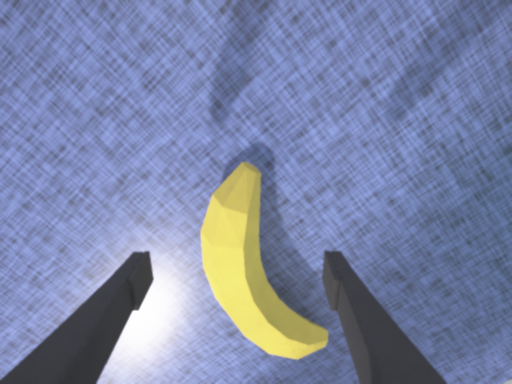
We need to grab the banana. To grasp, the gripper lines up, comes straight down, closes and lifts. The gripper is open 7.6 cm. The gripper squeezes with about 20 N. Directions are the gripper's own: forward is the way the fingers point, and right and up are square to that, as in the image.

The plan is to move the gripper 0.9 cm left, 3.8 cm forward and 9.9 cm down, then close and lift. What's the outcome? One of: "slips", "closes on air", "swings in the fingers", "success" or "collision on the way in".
collision on the way in
